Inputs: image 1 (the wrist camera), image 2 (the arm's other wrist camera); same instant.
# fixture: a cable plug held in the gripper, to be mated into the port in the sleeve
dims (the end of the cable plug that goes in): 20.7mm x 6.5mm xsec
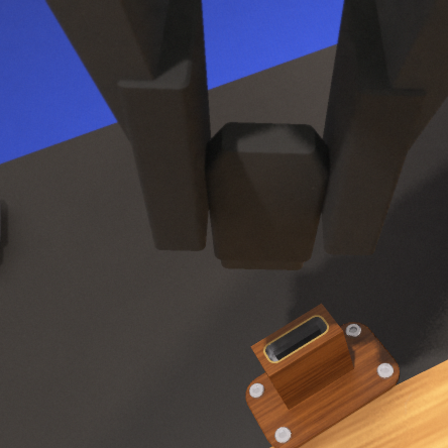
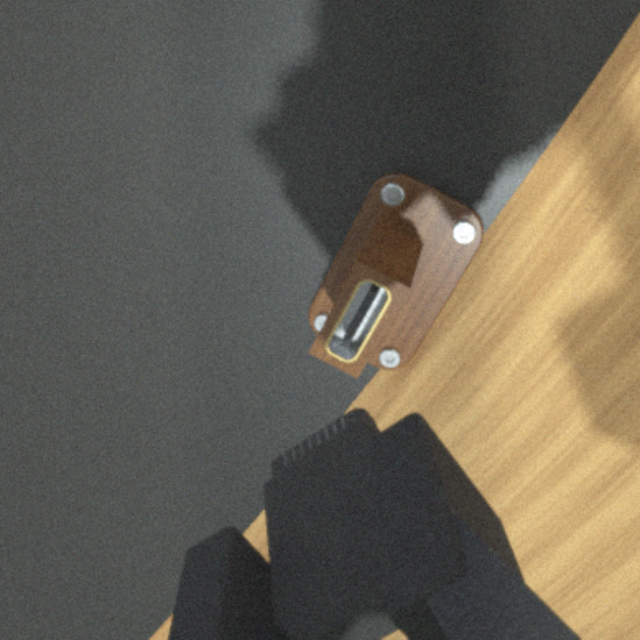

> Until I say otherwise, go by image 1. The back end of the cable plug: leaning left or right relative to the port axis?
right
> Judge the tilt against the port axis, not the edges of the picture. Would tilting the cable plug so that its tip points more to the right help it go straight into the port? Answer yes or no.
yes
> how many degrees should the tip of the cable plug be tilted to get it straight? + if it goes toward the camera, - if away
+16.2°
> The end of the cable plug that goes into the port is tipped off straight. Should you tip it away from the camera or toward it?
toward
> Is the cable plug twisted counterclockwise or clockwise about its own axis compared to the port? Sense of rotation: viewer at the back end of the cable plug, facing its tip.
clockwise
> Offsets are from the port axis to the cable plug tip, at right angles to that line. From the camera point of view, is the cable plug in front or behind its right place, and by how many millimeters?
In front, 3.0 mm
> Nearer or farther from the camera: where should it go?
farther
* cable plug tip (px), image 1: [262, 258]
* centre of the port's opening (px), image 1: [296, 338]
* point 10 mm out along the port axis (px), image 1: [289, 322]
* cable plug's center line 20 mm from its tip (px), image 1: [264, 215]
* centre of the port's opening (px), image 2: [357, 322]
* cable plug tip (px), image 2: [323, 444]
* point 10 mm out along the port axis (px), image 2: [348, 343]
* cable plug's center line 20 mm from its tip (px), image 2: [337, 516]
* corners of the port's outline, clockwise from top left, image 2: [364, 278], [391, 293], [351, 363], [325, 349]
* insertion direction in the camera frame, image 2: [0.31, -0.37, 0.88]
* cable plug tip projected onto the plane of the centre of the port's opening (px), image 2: [369, 328]
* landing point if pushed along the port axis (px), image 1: [300, 345]
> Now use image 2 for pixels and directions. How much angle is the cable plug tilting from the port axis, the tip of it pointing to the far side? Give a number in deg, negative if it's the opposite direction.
7.5
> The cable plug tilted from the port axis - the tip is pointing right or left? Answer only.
left
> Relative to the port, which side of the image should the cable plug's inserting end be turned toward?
Right
